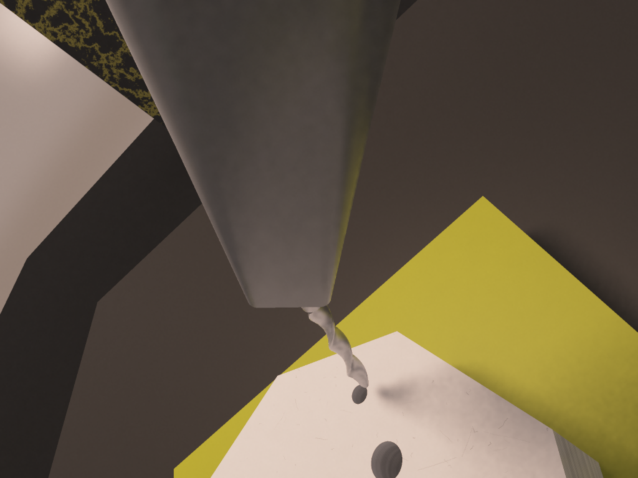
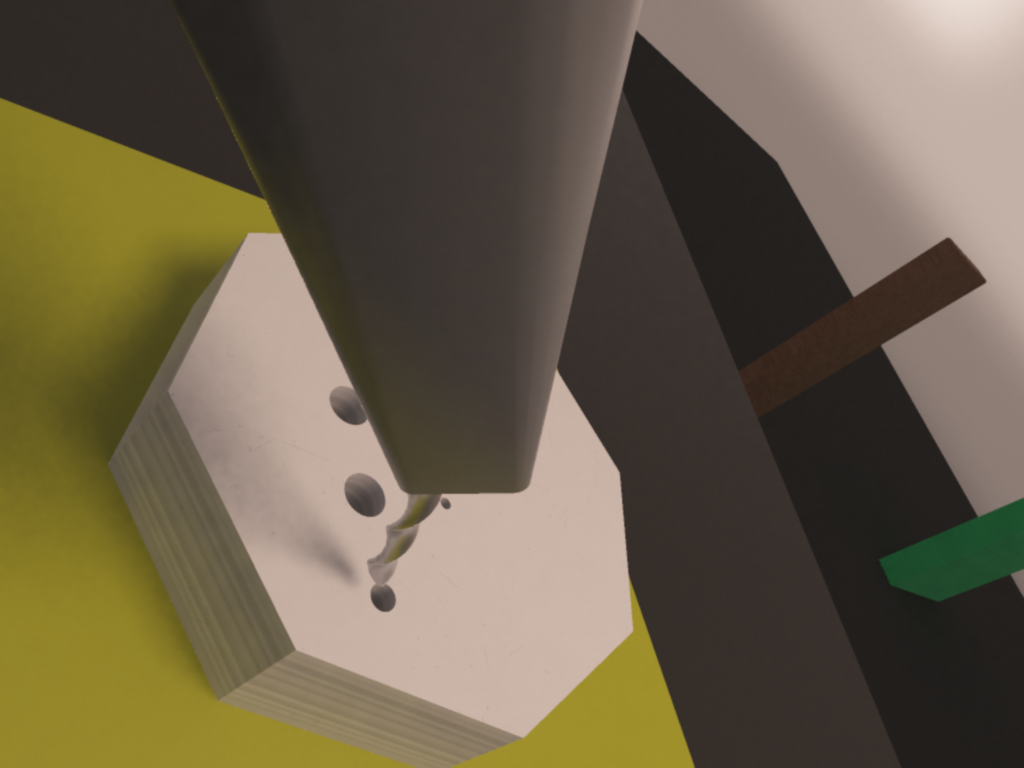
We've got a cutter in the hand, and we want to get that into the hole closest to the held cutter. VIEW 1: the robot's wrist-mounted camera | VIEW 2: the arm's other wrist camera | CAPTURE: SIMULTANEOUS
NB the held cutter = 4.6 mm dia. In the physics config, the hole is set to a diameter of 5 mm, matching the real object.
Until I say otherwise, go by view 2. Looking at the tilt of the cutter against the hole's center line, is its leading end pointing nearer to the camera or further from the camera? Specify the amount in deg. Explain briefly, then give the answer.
Leading end at [376, 573]
20 mm back along its center line: [411, 514]
If it were straight, that would be at [456, 519]
The difference has a component of 28.8 px nearer to the camera
At about 4.98 px/mm, that's 28.8 / 4.98 = 5.8 mm
Its back end leans asin(5.8 / 20) = 17° that way, so its leading end points further from the camera
=> 17° further
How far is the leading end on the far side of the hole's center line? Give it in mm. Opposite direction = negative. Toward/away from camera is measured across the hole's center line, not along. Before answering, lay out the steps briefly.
View 2: leading end at [376, 573], hole at [383, 597]
View 1: leading end at [362, 381], hole at [359, 394]
Let g be the gap along the axis, d the offset away from view 2's camera, and s the offset downward in view 2
s ≈ -3.7 mm
In view 2 it looks 0.9 mm out along the axis: 0.65 g + 0.76 d + 0.02 s = 0.9
In view 1 it looks -3.0 mm across the axis (down is positive): 0.99 d - 0.1 s = -3.0
Solving: g = 5.5 mm, d = -3.4 mm
=> -3.4
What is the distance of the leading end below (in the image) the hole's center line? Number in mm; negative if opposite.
-3.7
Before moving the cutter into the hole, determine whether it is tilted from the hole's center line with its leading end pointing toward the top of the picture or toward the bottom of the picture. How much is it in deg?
11° down
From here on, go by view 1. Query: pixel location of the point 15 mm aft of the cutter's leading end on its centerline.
[340, 347]
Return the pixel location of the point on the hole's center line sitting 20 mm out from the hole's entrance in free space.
[305, 366]
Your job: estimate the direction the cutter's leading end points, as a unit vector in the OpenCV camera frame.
[0.37, 0.68, 0.63]
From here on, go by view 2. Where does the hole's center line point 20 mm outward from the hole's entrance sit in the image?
[460, 547]
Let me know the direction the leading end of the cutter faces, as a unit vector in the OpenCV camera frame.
[-0.37, 0.59, 0.72]
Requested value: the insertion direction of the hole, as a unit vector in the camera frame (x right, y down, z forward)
[-0.66, 0.52, 0.54]
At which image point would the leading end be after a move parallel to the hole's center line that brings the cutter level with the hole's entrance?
[357, 586]
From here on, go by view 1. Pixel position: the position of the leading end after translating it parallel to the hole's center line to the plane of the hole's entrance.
[375, 388]
